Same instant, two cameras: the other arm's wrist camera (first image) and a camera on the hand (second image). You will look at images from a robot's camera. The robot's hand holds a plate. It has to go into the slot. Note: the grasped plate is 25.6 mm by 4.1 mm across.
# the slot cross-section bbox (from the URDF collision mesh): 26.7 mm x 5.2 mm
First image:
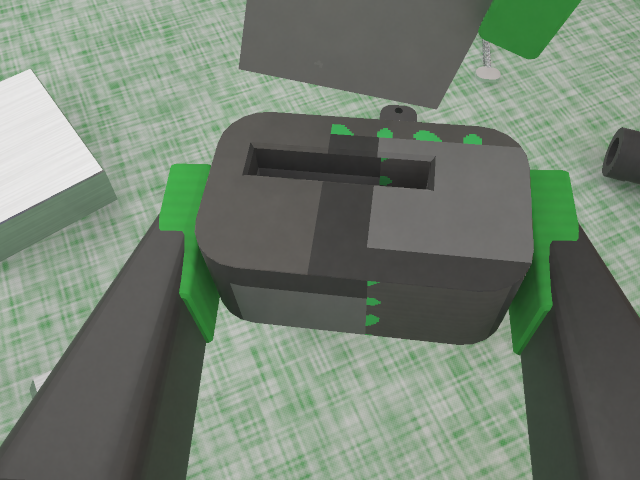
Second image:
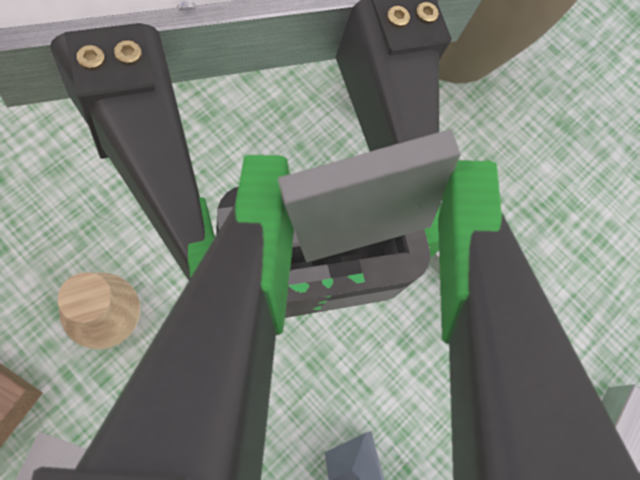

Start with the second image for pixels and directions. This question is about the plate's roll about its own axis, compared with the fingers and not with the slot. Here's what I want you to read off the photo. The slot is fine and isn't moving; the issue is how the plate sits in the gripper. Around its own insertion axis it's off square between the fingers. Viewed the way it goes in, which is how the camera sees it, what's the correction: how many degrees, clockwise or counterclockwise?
19 degrees clockwise

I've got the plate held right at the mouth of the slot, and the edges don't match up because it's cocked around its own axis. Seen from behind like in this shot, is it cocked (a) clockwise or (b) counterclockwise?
b

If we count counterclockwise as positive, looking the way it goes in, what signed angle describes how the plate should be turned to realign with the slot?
-4°

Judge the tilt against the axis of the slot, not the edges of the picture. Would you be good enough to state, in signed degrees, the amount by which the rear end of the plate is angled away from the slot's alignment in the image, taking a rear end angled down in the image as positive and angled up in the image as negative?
+4°

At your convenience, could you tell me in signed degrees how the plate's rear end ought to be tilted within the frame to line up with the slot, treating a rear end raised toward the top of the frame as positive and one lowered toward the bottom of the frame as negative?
+4°

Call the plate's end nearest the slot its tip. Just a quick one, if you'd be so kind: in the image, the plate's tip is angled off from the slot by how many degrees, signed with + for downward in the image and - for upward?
-4°

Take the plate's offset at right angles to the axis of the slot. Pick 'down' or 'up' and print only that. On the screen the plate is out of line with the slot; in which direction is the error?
down

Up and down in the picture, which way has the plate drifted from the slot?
Down

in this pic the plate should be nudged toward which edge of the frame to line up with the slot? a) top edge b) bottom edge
a

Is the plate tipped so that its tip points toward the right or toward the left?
Its tip points toward the right.

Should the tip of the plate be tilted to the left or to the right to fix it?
The tip should be tilted to the left.

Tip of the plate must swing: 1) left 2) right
1
